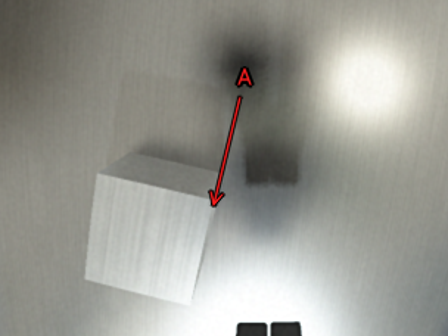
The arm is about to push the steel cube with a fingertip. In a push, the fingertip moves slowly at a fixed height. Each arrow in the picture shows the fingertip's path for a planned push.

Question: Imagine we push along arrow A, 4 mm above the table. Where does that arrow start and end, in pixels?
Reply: From (239, 97) to (213, 204)

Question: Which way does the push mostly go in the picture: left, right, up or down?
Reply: down

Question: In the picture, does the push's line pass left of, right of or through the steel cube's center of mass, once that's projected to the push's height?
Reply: Right of it

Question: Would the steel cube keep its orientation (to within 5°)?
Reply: No
